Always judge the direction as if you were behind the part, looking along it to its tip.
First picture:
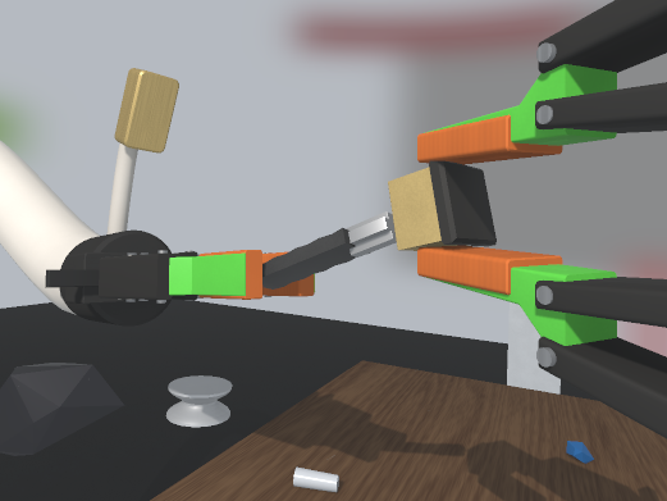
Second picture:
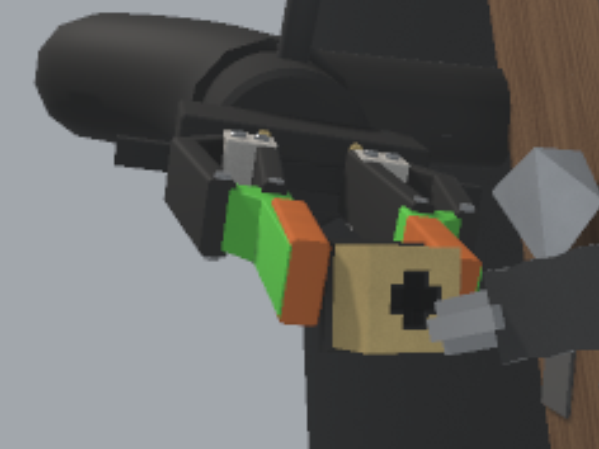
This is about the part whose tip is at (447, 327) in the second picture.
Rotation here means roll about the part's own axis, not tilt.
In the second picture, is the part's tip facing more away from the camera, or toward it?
Away
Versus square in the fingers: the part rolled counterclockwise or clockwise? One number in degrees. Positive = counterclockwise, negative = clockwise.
7
